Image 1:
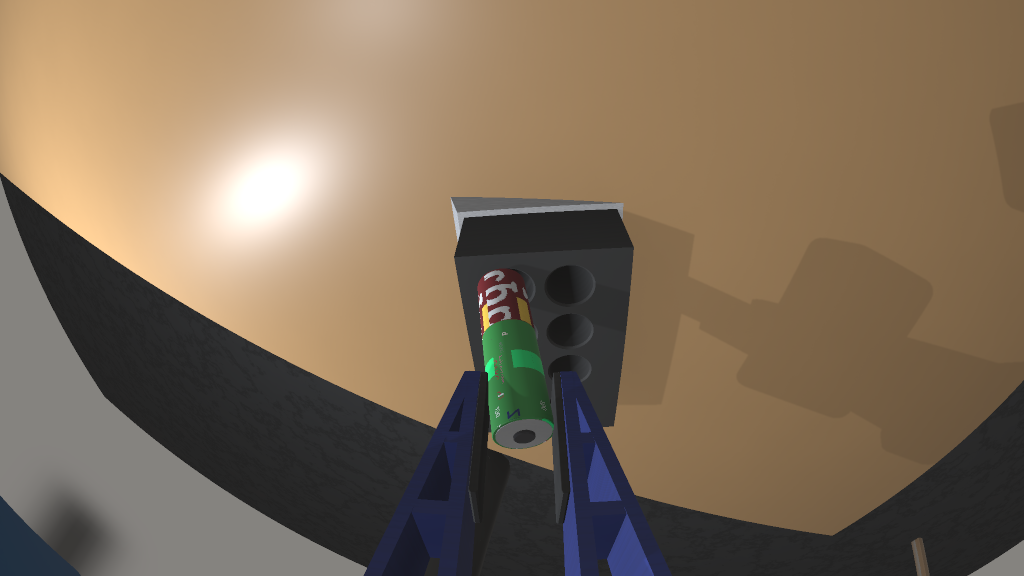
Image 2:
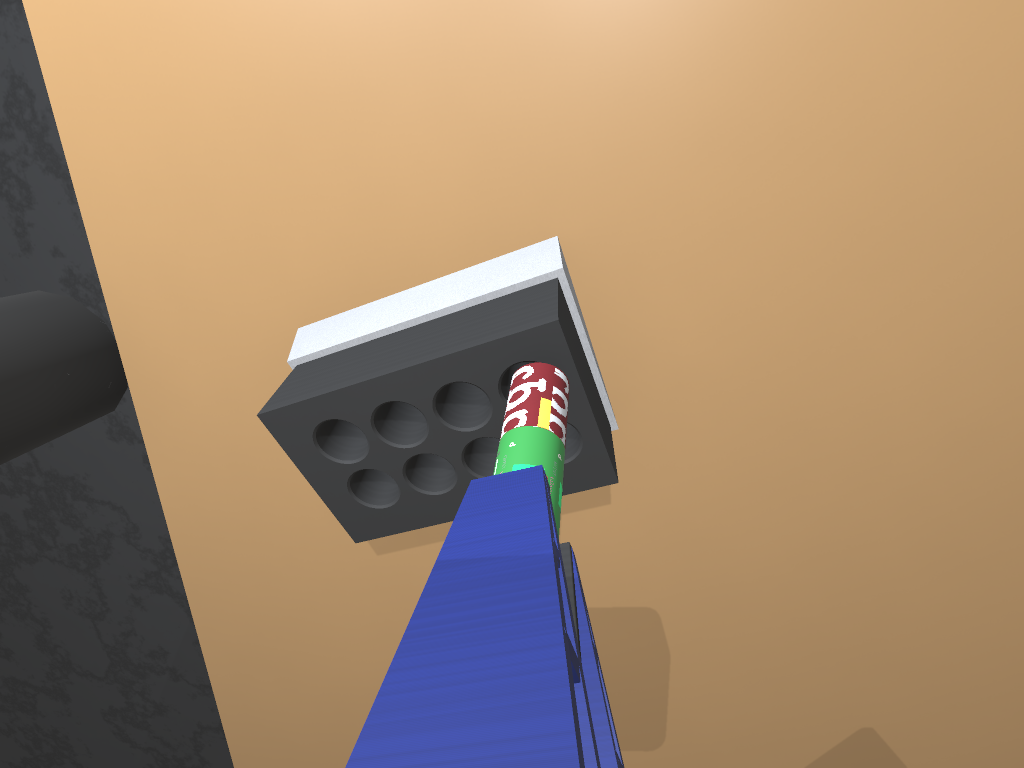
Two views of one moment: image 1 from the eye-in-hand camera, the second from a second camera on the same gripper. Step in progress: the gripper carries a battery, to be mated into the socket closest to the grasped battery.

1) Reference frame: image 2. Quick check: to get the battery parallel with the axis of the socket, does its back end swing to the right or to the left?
Right

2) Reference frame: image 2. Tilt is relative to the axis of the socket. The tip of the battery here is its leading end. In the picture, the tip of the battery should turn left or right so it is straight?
left

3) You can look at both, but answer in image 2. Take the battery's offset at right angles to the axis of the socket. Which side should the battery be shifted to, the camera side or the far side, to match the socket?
The far side, 5 mm.

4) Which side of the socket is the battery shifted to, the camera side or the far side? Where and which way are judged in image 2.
The camera side, 5 mm.

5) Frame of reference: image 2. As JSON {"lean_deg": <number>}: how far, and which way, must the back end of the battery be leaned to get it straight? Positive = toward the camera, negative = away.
{"lean_deg": 9}

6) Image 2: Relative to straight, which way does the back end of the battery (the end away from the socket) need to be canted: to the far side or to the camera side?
Camera side

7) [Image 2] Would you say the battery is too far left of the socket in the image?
No
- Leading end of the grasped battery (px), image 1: [501, 286]
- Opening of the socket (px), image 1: [509, 289]
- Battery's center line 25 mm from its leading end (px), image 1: [508, 333]
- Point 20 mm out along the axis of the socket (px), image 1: [508, 321]
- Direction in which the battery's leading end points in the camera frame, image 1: [-0.12, -0.65, 0.75]
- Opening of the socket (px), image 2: [529, 388]
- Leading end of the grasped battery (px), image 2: [540, 384]
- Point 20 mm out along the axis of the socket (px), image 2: [526, 424]
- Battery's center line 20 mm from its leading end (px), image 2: [534, 430]
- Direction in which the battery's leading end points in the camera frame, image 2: [0.12, -0.67, 0.73]
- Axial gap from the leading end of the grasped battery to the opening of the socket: 4 mm
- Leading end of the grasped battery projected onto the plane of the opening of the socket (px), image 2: [540, 376]
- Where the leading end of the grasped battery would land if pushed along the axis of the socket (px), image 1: [501, 279]
